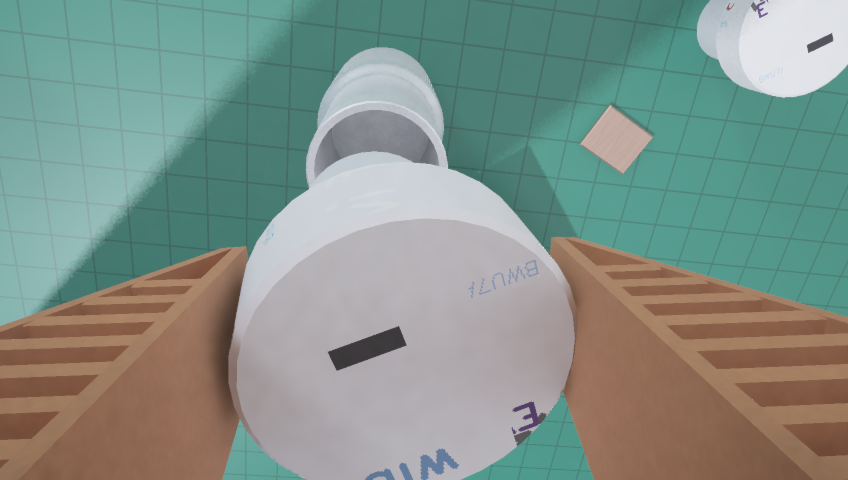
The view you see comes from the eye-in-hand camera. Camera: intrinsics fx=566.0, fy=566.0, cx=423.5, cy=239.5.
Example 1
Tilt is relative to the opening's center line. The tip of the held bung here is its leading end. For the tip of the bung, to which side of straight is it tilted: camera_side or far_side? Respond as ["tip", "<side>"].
["tip", "camera_side"]
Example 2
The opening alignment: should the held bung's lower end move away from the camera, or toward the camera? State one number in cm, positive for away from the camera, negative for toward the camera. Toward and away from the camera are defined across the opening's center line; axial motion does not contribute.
0.10
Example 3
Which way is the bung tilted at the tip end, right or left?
Left
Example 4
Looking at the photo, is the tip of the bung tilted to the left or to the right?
To the left.
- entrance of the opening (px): (377,173)
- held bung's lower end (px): (373,219)
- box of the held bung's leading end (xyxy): [301, 151, 441, 280]
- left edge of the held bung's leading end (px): (301,217)
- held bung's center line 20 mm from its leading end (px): (386,269)
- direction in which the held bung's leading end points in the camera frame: [-0.19, -0.44, 0.88]
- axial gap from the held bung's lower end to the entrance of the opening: 3.40 cm
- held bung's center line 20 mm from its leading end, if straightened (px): (369,265)
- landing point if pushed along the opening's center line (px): (377,169)
